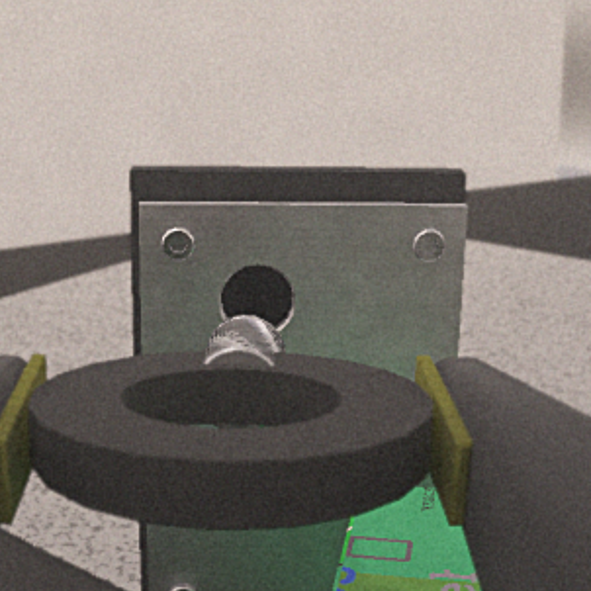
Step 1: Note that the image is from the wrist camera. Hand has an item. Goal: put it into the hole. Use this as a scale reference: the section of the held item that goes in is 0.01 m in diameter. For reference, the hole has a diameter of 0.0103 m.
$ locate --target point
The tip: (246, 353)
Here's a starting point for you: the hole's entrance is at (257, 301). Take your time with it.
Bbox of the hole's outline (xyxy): [221, 266, 293, 335]
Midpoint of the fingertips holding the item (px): (231, 392)
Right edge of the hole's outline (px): (293, 299)
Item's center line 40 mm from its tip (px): (224, 457)
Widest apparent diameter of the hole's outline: 72 px
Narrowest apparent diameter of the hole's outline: 69 px
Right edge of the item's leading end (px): (285, 351)
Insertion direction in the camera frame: [-0.01, -0.24, 0.97]
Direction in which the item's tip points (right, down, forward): [0.05, -0.12, 0.99]
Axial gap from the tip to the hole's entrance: 22 mm
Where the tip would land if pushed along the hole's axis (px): (244, 300)
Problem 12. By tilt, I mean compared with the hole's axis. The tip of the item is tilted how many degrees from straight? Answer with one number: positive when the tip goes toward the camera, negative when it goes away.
-7°
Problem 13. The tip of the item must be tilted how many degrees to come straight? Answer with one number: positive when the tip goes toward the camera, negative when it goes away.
+7°
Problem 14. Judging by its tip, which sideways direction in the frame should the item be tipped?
Left
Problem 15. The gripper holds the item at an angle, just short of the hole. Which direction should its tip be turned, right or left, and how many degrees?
Left, 3 degrees
